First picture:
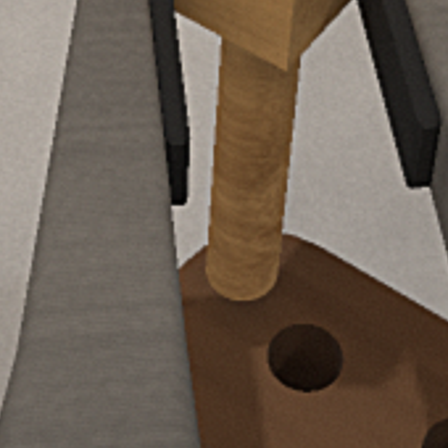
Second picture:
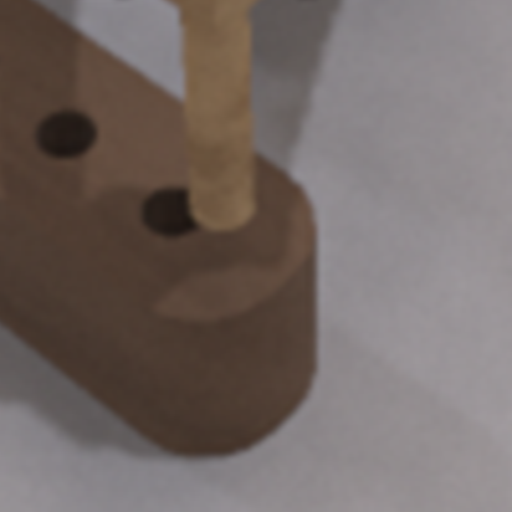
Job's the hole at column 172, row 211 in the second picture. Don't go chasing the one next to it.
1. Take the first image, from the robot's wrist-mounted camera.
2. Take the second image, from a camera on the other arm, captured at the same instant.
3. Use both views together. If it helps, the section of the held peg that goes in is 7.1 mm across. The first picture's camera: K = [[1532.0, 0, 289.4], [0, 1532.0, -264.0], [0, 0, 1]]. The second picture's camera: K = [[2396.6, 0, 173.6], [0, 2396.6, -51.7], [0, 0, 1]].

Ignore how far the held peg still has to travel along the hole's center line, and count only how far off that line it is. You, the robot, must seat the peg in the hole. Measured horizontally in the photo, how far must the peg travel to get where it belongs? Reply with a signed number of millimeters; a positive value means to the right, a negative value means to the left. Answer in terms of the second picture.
-5.7 mm
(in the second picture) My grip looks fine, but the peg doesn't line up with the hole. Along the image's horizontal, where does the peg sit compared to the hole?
To the right of it.
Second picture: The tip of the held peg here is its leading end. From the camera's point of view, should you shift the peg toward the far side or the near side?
The far side
